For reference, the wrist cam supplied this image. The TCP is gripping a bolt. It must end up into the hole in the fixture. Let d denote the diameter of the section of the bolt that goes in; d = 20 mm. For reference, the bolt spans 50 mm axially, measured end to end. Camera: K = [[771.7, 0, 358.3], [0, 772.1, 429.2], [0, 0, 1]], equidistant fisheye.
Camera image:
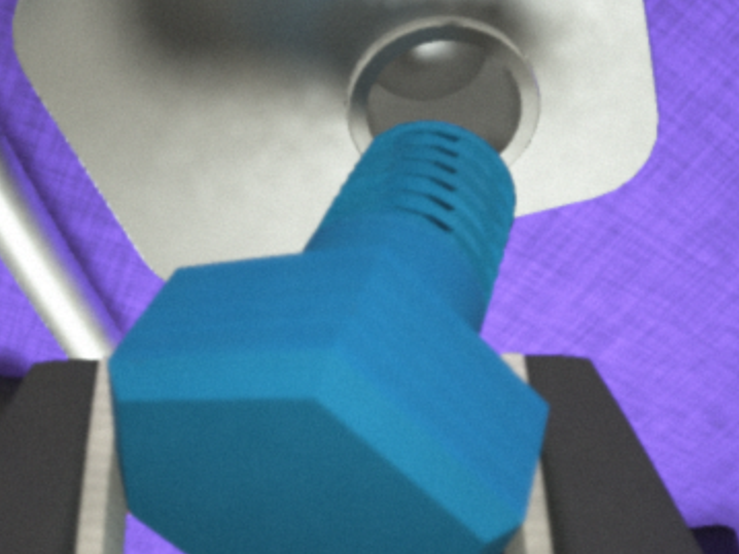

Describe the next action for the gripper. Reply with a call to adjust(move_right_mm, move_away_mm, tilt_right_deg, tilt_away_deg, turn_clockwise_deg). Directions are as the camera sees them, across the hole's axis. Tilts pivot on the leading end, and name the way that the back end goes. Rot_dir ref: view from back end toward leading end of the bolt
adjust(3.3, -1.8, 19, 6, 0)
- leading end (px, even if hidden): (437, 190)
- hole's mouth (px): (444, 112)
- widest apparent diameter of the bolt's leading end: 151 px
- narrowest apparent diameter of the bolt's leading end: 125 px
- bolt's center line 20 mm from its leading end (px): (392, 289)
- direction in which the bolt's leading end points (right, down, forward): [0.30, -0.72, 0.62]

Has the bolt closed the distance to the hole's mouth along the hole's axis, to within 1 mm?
no
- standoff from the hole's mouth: 16.0 mm
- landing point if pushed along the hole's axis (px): (424, 129)
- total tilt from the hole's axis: 19.5 degrees
